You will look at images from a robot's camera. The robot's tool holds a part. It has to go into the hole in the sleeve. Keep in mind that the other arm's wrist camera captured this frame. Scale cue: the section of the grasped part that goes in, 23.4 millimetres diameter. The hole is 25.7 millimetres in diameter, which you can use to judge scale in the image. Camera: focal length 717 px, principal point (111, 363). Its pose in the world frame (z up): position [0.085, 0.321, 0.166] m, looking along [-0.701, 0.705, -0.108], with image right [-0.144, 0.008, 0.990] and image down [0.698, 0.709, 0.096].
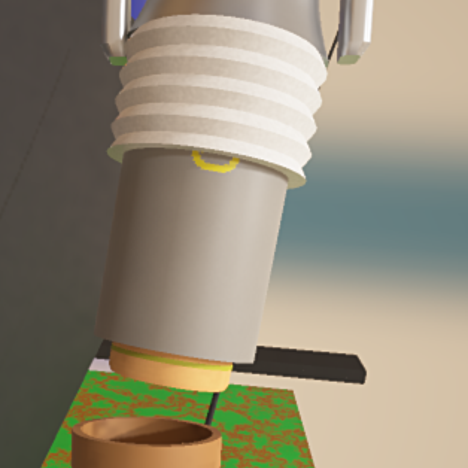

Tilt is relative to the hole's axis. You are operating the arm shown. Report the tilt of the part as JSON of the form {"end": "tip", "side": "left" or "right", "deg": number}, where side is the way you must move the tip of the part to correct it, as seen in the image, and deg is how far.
{"end": "tip", "side": "right", "deg": 8}
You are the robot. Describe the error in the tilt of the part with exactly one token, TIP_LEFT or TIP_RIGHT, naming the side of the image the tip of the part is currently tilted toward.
TIP_LEFT
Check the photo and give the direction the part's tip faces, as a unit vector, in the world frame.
[0.63, 0.77, -0.08]
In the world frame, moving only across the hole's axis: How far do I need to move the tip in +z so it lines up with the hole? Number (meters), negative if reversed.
-0.0037
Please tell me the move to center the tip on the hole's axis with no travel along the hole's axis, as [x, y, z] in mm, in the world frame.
[0.3, 0.0, -3.7]
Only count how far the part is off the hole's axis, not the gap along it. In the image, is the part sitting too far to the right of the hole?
Yes
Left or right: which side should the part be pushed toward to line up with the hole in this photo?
left
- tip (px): (167, 379)
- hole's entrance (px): (146, 430)
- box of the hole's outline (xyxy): [80, 417, 212, 444]
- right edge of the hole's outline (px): (212, 432)
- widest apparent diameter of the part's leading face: 115 px
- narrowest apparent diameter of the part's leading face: 14 px
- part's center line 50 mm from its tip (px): (214, 116)
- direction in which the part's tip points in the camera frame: [-0.17, 0.98, 0.11]
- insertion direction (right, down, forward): [-0.03, 0.99, 0.11]
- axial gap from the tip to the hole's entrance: 0.0102 m
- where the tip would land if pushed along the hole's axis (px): (165, 430)
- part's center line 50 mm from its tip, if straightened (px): (177, 112)
